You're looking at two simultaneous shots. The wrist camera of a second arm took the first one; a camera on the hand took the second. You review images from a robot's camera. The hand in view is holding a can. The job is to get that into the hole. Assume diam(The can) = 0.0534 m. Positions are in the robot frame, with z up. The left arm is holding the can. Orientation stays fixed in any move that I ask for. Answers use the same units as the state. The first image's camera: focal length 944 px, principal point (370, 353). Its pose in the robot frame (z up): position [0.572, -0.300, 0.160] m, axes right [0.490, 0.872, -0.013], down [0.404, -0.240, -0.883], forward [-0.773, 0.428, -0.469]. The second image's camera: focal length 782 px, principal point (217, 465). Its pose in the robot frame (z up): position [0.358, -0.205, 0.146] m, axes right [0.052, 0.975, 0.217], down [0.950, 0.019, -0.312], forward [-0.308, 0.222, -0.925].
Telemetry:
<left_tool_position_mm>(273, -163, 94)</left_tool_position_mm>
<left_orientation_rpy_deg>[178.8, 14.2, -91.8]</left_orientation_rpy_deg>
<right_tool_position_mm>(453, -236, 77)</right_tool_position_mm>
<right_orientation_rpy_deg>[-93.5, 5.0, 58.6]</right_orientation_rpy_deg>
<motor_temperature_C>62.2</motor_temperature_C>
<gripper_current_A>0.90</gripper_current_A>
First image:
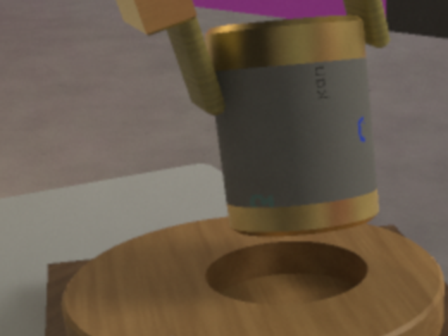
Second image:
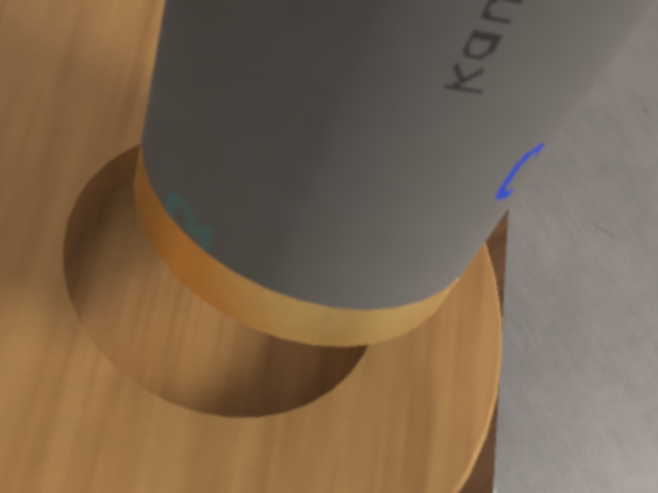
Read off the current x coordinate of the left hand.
273 mm

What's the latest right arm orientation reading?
[-93.5, 5.0, 58.6]

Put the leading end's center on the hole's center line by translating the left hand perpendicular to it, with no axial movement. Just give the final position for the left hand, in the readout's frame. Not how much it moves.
(271, -170, 94)

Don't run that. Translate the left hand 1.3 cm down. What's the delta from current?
(0, 0, -13)
